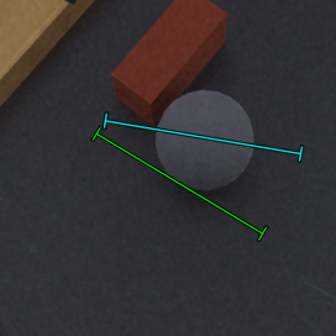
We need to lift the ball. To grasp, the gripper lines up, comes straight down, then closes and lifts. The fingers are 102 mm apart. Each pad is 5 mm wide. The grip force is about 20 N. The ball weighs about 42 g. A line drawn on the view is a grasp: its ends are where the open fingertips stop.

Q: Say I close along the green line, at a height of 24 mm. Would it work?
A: No
